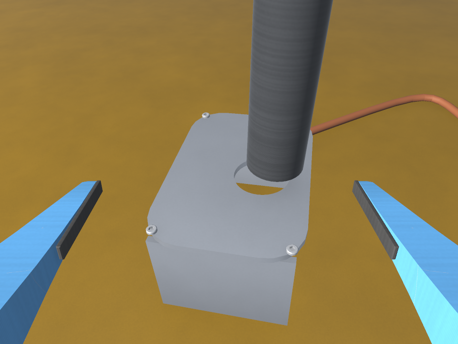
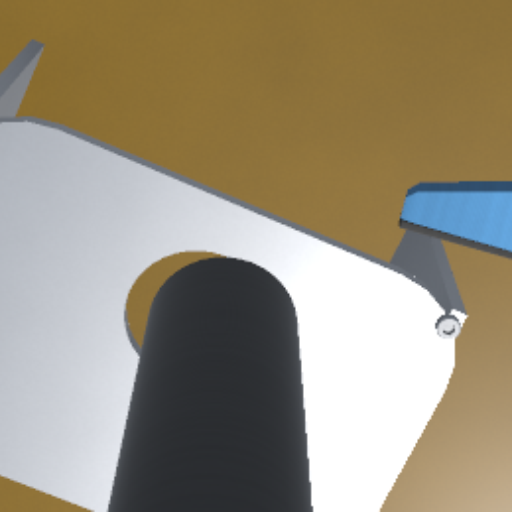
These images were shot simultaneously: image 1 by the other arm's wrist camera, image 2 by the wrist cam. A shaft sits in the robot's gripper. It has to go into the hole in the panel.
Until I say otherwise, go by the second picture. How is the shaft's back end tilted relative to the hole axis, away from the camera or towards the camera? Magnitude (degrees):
towards, 2°

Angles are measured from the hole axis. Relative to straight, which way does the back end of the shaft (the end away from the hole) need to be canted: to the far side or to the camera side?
Far side

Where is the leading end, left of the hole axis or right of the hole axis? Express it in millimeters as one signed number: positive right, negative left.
4.6

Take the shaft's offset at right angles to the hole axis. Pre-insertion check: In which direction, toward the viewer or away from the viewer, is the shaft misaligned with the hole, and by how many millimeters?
Toward the viewer, 5.0 mm

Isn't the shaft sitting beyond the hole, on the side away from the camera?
No
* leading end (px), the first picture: (274, 162)
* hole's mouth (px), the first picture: (261, 175)
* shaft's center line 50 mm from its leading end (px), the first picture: (286, 54)
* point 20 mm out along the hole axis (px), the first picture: (262, 141)
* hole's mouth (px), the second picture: (197, 318)
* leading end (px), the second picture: (222, 327)
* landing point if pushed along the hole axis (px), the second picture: (225, 296)
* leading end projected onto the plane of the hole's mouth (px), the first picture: (273, 181)
